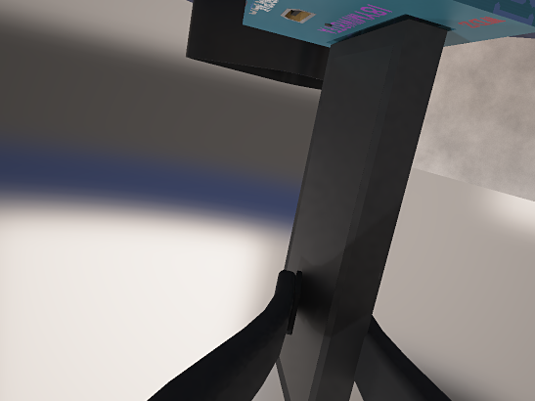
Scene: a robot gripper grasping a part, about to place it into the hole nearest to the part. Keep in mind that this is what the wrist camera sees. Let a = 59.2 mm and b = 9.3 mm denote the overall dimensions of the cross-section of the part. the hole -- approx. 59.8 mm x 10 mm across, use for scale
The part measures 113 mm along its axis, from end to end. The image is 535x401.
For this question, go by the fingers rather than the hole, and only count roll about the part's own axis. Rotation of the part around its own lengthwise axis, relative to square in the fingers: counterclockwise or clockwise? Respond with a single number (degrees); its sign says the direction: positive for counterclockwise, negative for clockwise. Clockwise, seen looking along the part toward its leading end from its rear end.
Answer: -14
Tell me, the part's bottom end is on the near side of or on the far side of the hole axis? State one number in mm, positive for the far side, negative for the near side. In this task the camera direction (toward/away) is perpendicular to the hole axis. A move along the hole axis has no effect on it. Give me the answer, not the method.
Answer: 0.1
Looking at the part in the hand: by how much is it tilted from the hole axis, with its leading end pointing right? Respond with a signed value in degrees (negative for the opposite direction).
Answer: 0
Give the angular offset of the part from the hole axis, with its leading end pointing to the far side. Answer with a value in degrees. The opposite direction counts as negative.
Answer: 0
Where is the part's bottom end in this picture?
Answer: (376, 38)
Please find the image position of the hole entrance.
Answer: (375, 37)
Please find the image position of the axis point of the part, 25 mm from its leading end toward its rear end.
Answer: (355, 128)
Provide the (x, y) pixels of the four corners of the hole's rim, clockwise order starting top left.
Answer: (329, 42), (407, 16), (449, 28), (356, 50)
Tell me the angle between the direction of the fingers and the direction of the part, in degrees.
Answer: 90°
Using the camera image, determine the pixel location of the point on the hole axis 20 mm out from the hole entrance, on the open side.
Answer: (358, 109)
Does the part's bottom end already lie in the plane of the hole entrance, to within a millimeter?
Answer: Yes
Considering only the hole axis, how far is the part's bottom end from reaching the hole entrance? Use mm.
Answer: 0.2 mm
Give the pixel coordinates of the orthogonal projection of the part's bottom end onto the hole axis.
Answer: (375, 38)
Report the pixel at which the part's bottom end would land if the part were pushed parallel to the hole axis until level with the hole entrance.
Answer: (376, 37)
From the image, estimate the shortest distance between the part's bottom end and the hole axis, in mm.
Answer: 0.2 mm
